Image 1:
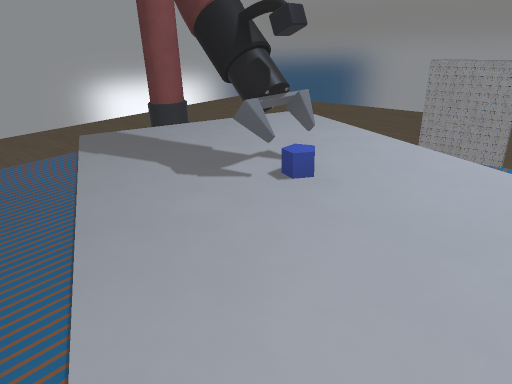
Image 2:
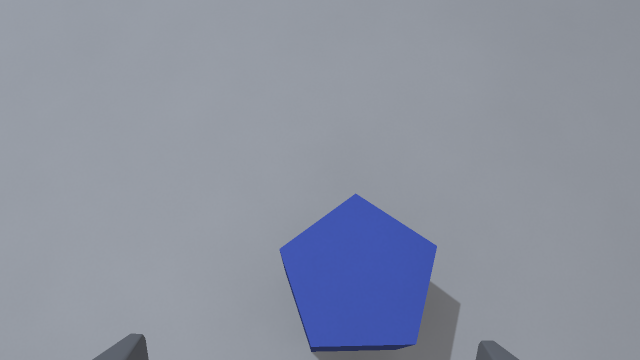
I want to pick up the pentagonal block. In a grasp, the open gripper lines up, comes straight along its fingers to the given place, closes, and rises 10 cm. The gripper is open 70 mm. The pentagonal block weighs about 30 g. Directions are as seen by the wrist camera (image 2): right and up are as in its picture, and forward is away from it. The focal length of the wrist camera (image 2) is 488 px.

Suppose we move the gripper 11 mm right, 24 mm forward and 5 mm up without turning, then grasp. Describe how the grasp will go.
It's held firmly, and lifts cleanly.

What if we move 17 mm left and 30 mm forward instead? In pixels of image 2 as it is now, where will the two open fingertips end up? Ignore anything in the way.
(123, 317) and (377, 322)
